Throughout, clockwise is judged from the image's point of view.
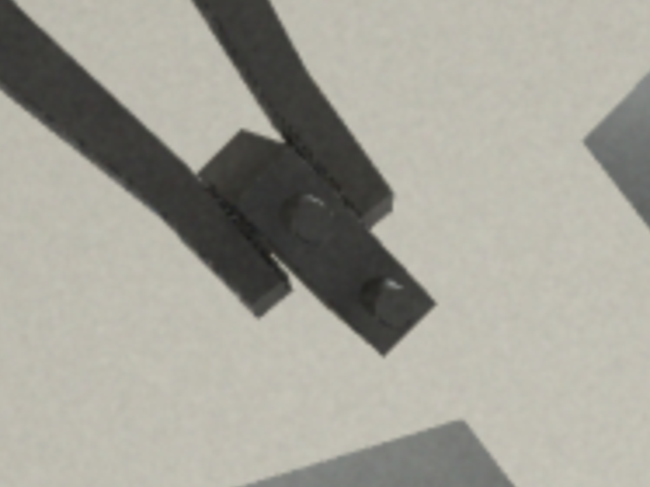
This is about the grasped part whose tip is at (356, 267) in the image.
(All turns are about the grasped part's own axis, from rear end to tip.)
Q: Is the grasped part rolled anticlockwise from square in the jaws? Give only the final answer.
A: yes

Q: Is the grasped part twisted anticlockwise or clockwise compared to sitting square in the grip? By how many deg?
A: 7 deg anticlockwise
